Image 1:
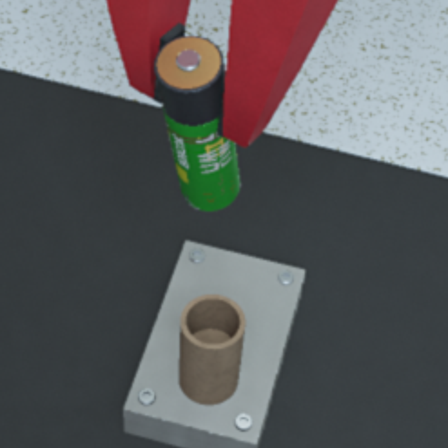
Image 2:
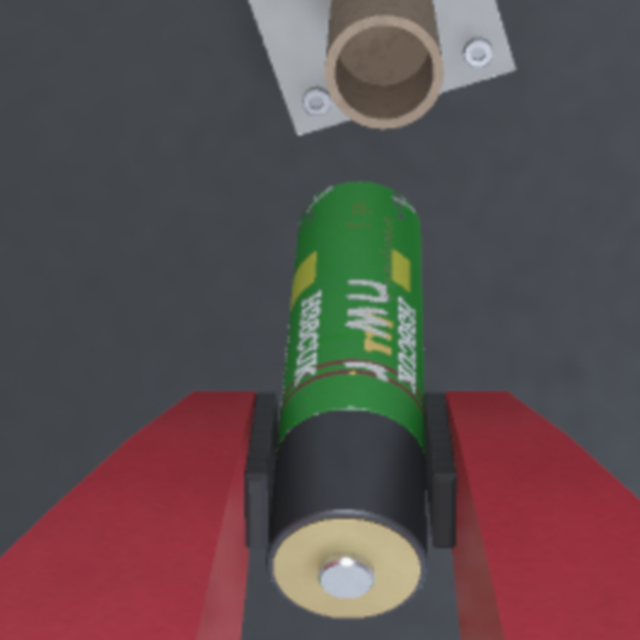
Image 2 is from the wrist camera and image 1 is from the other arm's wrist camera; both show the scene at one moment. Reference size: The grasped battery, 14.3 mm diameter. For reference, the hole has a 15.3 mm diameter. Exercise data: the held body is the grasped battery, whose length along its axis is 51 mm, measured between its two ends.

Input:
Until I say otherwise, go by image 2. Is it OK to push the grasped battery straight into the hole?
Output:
Not yet. Swing the grasped battery's tail end 12 degrees toward the viewer, pivoting on its tip. Move the grasped battery 4 mm to the right. Then guide it straight in.
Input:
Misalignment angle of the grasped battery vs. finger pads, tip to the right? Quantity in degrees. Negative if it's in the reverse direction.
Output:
+2
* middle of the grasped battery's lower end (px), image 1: [210, 186]
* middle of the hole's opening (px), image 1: [213, 321]
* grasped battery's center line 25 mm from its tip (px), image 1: [200, 129]
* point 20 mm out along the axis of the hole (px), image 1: [216, 280]
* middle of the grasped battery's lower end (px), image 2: [359, 230]
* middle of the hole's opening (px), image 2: [384, 72]
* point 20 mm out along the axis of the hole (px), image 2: [385, 118]
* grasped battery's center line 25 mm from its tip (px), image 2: [354, 375]
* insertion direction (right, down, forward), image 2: [0.01, -0.37, 0.93]
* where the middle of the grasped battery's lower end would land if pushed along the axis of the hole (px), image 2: [361, 73]
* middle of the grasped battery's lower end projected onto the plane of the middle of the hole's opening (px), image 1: [202, 315]
